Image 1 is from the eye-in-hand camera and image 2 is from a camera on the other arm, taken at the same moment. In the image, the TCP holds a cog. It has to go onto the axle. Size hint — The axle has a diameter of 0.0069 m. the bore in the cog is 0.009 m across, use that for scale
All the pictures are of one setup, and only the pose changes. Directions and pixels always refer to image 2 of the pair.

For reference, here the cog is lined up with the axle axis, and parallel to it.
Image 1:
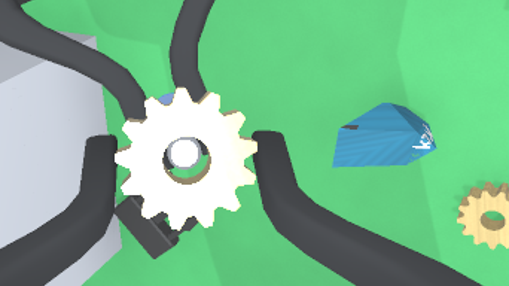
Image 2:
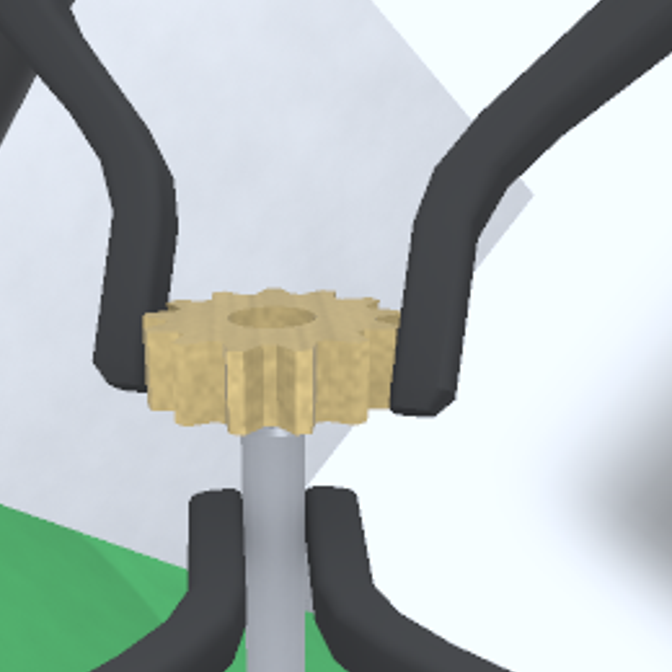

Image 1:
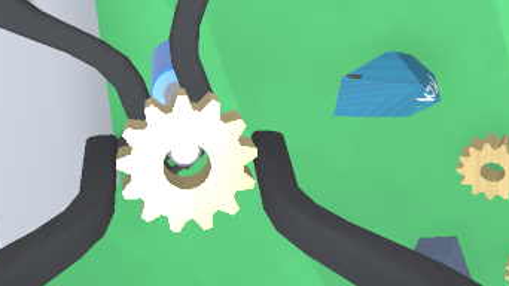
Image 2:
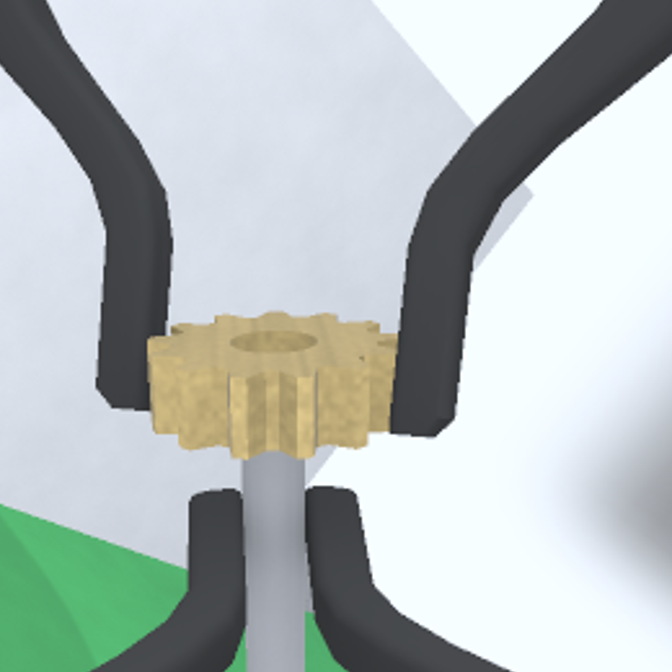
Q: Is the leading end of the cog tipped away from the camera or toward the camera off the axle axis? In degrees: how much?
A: 0°
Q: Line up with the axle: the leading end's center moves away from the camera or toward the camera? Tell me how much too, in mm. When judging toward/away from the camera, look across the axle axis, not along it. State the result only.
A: toward, 0.7 mm
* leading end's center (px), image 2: (274, 416)
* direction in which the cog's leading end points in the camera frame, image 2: [0.02, 0.89, 0.45]

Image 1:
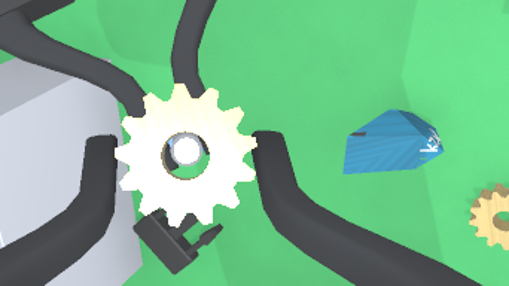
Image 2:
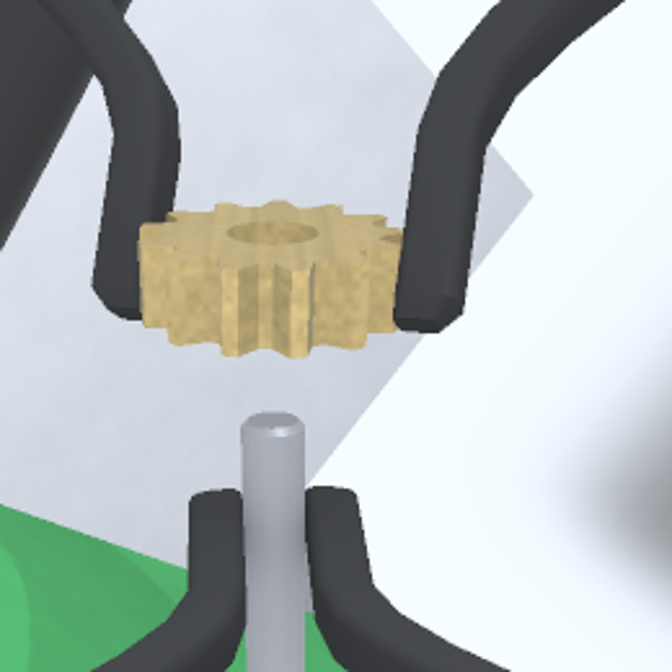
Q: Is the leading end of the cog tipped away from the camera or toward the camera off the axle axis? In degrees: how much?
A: away, 5°
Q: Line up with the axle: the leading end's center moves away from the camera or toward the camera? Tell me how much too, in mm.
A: 0.0 mm
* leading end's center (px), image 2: (271, 312)
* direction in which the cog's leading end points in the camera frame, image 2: [0.00, 0.85, 0.53]
